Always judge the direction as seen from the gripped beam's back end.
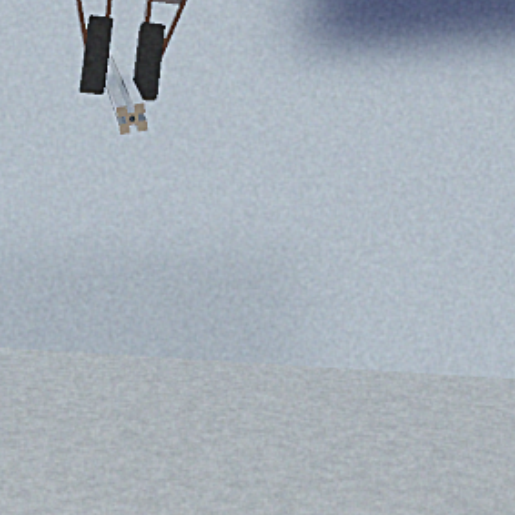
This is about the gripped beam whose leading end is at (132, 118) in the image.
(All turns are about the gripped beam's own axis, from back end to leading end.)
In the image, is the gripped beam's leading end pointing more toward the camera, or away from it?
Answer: Toward

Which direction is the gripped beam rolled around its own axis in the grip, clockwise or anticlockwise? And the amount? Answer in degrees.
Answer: Clockwise, 16°

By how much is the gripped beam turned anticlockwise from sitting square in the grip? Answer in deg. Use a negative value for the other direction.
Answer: -16
